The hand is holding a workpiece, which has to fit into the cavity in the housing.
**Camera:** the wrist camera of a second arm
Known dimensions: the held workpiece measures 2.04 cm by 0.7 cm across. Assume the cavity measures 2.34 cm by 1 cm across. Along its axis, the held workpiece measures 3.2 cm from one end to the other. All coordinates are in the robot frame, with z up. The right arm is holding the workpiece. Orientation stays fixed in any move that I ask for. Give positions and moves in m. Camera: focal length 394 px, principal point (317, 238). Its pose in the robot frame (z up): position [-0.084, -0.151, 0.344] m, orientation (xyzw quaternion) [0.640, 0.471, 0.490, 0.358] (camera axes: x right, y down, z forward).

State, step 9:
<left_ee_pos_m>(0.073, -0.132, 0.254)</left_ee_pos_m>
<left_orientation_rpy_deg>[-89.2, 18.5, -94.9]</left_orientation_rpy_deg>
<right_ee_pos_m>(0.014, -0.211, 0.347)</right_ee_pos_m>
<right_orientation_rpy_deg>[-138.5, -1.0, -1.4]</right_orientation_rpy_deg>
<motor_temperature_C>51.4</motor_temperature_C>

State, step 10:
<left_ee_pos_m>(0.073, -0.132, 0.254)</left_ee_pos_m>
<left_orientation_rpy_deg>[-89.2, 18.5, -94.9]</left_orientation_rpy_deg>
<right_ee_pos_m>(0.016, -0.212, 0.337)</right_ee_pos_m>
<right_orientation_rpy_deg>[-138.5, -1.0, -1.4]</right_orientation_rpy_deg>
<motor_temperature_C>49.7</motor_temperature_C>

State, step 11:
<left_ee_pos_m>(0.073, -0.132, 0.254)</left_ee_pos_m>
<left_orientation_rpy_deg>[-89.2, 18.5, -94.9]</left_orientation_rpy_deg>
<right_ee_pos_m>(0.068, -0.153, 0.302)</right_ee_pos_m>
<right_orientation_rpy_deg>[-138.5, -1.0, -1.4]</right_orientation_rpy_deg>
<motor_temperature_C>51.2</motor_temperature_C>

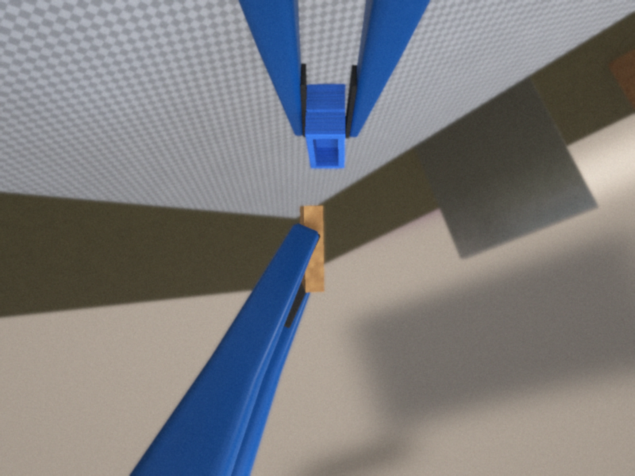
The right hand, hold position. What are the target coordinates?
(0.068, -0.153, 0.302)
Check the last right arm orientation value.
[-138.5, -1.0, -1.4]
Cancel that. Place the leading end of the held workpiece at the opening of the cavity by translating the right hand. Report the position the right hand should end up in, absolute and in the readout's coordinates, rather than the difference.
(0.072, -0.140, 0.281)
